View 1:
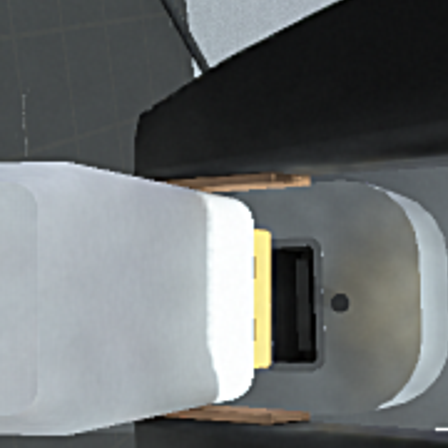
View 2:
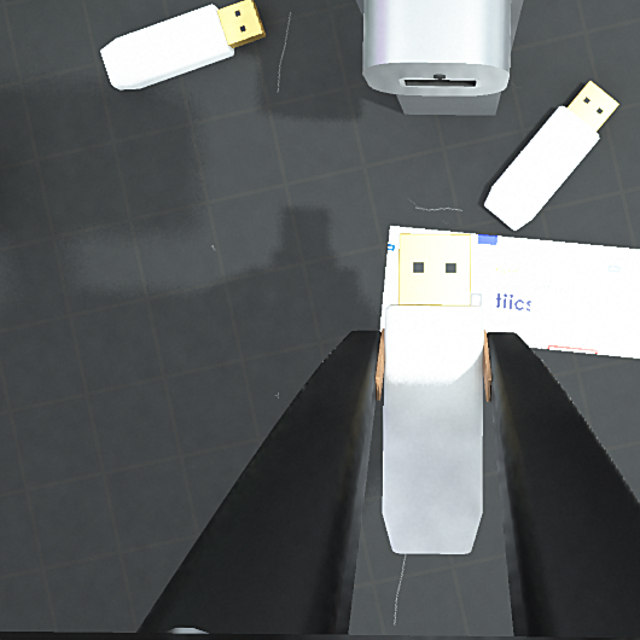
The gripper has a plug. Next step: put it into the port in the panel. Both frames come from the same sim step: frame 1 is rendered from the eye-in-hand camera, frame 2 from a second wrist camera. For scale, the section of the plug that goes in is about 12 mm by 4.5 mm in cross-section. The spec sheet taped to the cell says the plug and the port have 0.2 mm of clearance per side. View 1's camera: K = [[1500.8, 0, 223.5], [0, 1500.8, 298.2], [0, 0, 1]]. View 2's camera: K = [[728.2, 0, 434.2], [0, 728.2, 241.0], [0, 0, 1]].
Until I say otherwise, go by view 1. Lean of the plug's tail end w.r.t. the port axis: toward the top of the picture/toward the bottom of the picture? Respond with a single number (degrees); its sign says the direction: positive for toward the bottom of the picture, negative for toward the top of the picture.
1
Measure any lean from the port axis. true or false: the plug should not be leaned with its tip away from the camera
true
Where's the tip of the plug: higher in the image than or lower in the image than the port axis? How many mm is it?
Higher, 0.5 mm
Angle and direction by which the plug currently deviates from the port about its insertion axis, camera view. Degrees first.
2° clockwise
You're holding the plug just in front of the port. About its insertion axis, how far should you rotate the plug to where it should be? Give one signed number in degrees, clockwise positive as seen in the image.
-2°
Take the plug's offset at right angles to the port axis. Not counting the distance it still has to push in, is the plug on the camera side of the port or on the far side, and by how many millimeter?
On the camera side, 3.8 mm.
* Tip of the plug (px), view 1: (245, 298)
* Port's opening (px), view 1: (292, 305)
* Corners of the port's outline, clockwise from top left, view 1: (268, 247), (313, 245), (317, 363), (272, 364)
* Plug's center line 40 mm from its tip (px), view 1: (65, 298)
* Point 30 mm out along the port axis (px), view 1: (192, 303)
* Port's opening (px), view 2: (440, 82)
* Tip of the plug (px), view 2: (435, 234)
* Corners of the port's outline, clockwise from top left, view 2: (403, 79), (476, 80), (475, 86), (405, 85)
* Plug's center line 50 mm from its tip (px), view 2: (432, 535)
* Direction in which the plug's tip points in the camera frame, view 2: [0.01, -1.00, 0.05]
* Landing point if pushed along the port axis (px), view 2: (438, 77)
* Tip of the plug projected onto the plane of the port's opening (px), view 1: (327, 301)
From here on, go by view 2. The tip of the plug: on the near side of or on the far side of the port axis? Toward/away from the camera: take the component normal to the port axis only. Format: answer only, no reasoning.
Near side
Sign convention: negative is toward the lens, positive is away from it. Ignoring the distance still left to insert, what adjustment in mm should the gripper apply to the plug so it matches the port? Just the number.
3.8
